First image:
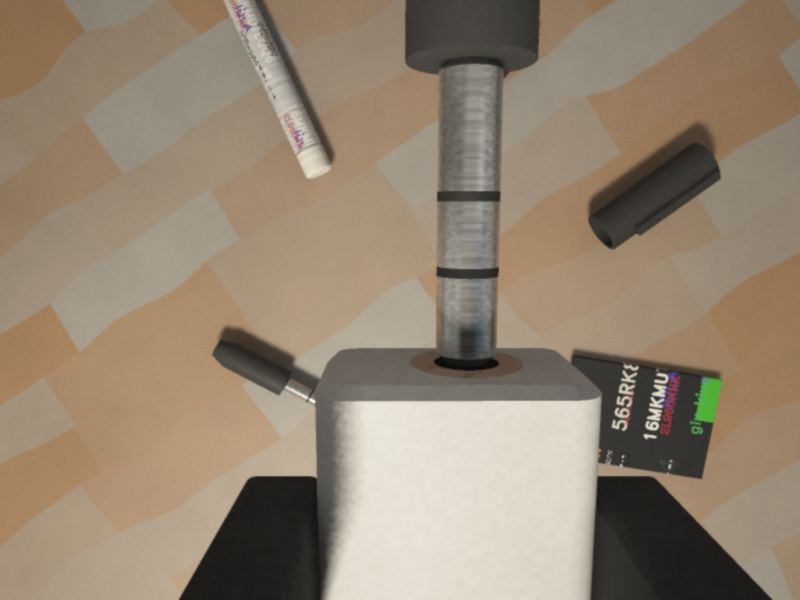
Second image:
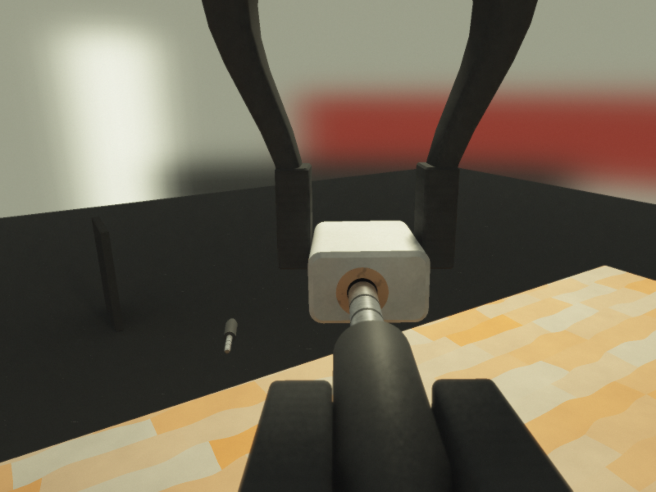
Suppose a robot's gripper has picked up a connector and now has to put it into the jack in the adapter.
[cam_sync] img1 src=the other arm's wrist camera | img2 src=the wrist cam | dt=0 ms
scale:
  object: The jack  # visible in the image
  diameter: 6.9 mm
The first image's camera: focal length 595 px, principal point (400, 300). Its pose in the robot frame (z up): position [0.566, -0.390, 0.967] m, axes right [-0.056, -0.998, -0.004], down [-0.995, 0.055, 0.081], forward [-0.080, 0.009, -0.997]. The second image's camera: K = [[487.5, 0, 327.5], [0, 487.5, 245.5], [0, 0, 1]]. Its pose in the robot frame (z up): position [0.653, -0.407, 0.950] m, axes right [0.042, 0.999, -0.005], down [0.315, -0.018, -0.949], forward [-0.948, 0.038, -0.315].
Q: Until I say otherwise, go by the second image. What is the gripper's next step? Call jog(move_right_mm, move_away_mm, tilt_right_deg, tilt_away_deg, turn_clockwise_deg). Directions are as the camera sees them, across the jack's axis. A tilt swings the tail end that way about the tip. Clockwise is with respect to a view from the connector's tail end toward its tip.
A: jog(0.0, -0.2, 0, 0, 0)
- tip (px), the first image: (465, 360)
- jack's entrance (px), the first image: (466, 362)
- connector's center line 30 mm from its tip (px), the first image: (470, 61)
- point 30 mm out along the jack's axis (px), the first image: (471, 62)
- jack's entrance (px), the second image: (362, 292)
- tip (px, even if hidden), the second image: (362, 293)
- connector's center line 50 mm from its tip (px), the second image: (384, 432)
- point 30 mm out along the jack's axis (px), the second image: (372, 355)
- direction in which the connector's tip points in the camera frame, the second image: [0.01, -0.25, 0.97]
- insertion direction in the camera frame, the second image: [0.01, -0.25, 0.97]
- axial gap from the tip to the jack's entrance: 0.1 mm
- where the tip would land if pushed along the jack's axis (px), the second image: (362, 293)
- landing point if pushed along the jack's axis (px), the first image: (465, 362)
